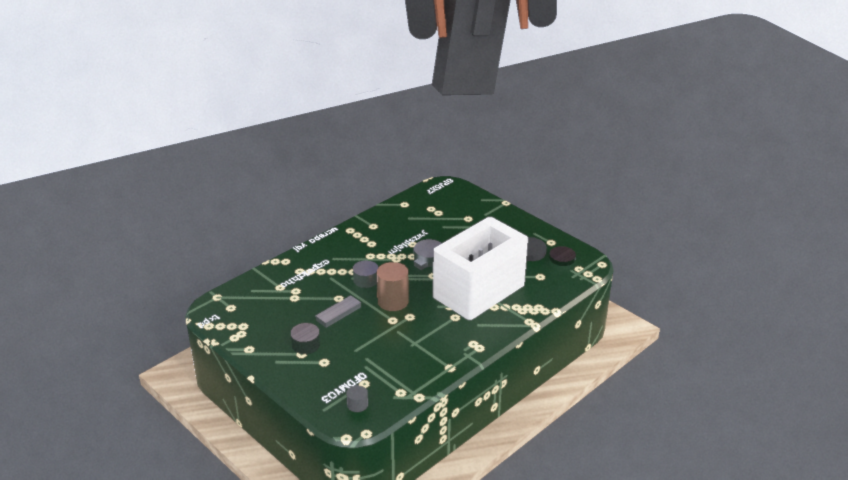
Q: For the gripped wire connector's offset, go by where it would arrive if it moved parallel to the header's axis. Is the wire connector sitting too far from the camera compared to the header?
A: Yes

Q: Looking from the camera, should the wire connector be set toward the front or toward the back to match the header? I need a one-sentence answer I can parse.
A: It should be set toward the front.

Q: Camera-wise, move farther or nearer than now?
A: Nearer

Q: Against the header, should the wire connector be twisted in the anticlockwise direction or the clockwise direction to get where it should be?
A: anticlockwise

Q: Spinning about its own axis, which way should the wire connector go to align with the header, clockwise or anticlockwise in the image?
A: It should go anticlockwise.

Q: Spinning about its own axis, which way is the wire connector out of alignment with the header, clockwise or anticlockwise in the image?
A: It's out clockwise.

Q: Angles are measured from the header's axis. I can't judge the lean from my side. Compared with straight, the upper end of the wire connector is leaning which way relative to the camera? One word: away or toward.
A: away

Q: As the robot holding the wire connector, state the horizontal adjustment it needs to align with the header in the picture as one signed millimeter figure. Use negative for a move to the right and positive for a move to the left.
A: -5.1 mm

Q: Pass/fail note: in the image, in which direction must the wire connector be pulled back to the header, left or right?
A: Right

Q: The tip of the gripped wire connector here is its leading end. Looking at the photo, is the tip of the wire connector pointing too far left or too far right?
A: It's pointing too far left.
